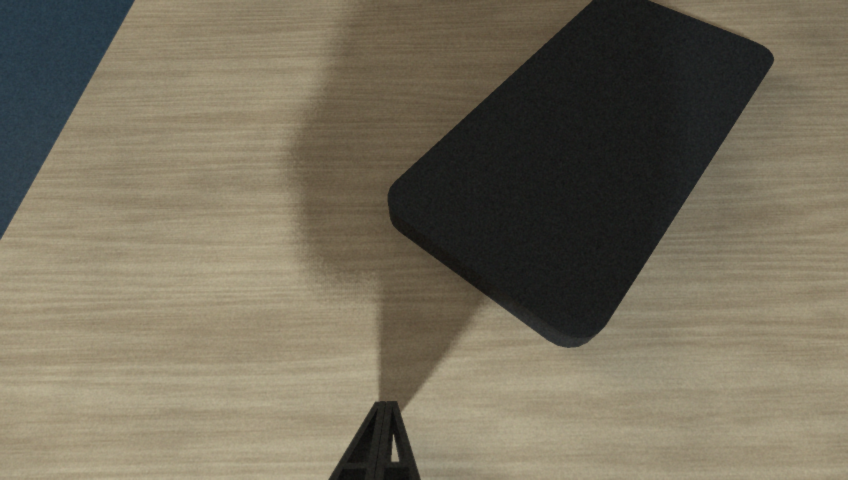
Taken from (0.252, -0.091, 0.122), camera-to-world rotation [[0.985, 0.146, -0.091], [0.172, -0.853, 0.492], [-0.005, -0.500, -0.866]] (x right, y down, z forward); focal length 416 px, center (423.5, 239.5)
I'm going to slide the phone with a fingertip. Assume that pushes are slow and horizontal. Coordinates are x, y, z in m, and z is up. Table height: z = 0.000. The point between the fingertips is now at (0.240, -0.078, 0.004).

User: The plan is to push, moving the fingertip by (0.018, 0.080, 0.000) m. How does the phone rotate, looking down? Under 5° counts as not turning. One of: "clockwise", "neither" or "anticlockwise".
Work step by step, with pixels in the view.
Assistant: The push goes from (386, 413) to (484, 183).
In the view, it goes mostly up.
The center of mass is at (597, 126).
The push's line passes left of the center of mass.
Pushing up, left of the center of mass, turns it clockwise.
Answer: clockwise

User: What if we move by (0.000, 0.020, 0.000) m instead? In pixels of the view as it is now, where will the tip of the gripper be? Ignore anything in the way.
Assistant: (401, 341)

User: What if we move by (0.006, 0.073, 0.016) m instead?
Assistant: (449, 165)

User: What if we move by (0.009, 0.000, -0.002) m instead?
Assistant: (420, 420)
